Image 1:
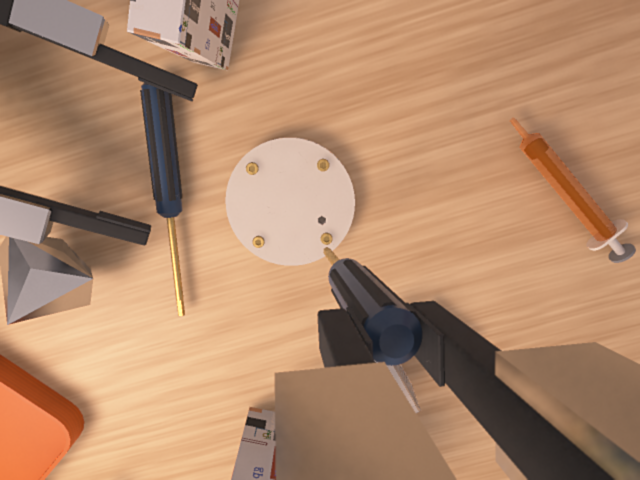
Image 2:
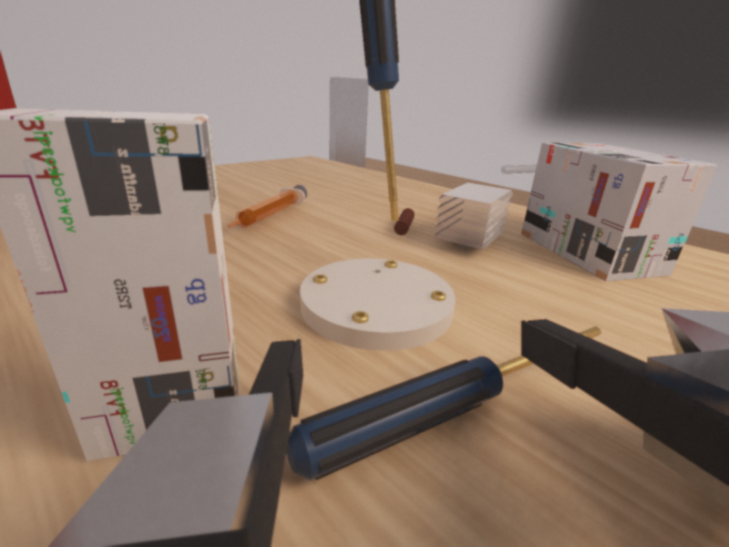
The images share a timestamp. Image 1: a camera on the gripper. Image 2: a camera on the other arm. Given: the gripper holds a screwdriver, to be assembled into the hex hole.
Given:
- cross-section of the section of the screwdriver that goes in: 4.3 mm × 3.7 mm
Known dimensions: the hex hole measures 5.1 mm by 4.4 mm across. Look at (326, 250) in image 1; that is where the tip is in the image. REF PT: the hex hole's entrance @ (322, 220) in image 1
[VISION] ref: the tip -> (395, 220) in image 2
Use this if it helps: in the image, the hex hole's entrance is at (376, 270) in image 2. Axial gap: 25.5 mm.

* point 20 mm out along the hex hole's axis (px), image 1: (322, 228)
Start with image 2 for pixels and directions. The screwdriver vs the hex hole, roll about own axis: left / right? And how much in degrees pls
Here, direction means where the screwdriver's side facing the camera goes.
Can't tell exactly from this view: somewhere between 17° left and 15° right. I'd look again from closer, or from another side.
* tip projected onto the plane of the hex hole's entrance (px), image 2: (391, 265)
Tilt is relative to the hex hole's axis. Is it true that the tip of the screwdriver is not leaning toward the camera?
No
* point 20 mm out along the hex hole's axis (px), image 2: (378, 234)
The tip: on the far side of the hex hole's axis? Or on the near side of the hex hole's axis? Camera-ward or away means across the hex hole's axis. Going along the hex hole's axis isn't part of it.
far side
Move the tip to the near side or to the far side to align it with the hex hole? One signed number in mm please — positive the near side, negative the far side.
7.7
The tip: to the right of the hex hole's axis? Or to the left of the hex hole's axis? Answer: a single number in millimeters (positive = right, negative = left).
7.6
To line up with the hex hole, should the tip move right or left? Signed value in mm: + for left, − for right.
7.6
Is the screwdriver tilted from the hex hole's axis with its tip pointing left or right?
right
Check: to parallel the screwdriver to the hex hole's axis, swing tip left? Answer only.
yes
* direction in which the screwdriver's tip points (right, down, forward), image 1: [-0.10, -0.13, 0.99]
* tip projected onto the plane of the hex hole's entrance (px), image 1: (326, 238)
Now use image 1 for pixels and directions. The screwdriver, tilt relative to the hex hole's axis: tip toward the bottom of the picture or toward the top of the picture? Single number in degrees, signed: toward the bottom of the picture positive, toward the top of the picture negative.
7
